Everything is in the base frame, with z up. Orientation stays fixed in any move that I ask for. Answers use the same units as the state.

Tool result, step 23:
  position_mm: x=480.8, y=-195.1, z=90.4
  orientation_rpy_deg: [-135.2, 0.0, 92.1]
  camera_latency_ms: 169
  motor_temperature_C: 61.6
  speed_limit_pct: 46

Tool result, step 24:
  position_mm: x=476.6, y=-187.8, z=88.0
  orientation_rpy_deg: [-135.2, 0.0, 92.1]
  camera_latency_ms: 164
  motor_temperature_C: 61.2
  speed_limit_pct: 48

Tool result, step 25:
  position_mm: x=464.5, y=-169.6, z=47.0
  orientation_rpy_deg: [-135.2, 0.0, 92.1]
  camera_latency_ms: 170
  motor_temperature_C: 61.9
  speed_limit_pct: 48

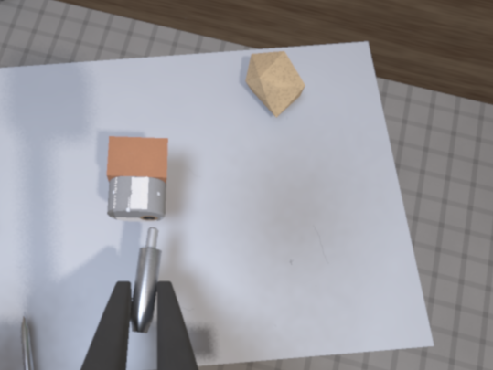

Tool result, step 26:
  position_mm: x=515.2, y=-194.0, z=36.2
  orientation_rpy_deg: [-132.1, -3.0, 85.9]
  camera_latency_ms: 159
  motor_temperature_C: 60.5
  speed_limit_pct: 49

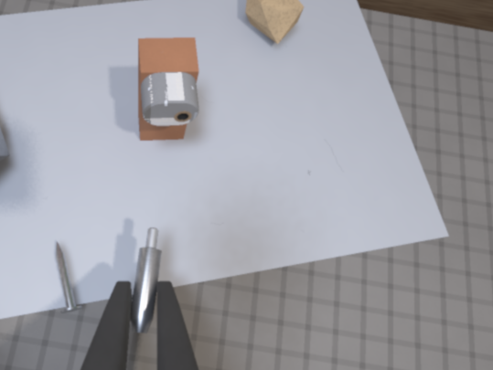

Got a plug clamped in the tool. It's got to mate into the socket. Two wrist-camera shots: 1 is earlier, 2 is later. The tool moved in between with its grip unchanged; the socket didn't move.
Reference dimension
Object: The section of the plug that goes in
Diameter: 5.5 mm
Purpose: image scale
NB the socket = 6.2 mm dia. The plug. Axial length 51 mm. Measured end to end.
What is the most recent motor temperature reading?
60.5 C

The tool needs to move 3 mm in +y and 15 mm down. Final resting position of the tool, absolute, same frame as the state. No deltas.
x=515.2, y=-191.0, z=21.2
